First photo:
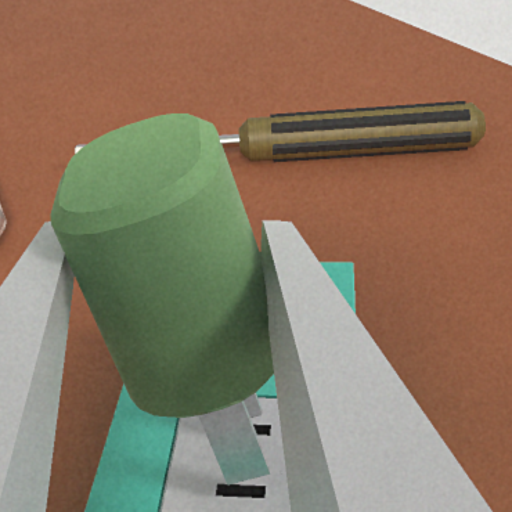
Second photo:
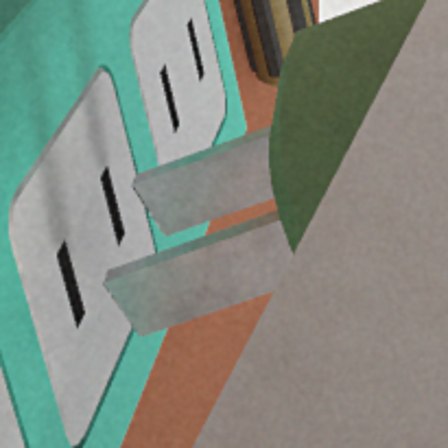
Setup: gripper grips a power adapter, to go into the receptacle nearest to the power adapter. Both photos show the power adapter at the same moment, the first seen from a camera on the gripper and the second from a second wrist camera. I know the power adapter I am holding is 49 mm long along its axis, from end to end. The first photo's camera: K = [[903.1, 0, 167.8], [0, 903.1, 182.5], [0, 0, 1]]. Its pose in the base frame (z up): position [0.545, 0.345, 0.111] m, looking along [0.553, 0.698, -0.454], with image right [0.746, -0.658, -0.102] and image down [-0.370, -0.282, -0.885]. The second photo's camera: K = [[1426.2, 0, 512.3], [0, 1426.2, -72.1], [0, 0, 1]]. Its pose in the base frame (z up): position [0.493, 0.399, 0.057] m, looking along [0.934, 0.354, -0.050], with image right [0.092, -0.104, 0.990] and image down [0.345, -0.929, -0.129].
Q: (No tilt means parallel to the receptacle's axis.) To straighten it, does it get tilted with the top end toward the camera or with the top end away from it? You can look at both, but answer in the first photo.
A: Top toward
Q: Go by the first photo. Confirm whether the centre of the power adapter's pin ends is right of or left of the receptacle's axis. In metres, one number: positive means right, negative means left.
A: 0.000
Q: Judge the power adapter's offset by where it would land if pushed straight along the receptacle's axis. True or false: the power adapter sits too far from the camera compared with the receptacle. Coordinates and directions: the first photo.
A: False
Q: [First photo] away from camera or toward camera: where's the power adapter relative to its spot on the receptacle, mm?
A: toward camera, 2 mm
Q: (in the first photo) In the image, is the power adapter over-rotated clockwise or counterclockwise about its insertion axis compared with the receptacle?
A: counterclockwise
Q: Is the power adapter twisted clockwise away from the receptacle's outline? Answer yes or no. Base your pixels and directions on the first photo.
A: No
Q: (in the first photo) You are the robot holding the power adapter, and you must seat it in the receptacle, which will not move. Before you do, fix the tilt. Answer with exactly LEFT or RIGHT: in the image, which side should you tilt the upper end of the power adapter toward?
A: RIGHT
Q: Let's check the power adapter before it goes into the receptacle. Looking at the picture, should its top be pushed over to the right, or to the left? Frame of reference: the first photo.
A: Right
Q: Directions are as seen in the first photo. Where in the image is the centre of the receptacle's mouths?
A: [244, 458]
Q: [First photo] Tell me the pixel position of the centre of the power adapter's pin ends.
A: [246, 446]
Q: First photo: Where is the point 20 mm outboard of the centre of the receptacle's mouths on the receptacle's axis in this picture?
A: [235, 353]
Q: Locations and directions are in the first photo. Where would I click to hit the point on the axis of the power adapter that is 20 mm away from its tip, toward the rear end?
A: [203, 340]
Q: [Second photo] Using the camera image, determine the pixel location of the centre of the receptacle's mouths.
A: [93, 243]
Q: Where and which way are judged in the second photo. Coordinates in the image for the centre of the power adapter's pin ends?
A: [134, 253]
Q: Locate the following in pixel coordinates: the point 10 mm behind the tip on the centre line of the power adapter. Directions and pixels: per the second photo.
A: [240, 216]
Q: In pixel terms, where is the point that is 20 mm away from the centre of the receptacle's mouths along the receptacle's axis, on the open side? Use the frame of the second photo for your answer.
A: [320, 215]
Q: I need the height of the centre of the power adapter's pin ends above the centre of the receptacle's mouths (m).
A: 0.004 m
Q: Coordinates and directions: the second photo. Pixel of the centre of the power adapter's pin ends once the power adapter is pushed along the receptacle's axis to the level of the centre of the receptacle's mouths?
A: [89, 259]
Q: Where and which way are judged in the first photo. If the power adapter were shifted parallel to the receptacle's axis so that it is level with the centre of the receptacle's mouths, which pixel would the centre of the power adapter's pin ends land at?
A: [247, 466]
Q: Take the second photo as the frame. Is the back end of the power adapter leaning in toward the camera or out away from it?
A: toward
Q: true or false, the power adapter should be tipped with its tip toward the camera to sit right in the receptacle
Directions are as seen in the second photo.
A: true
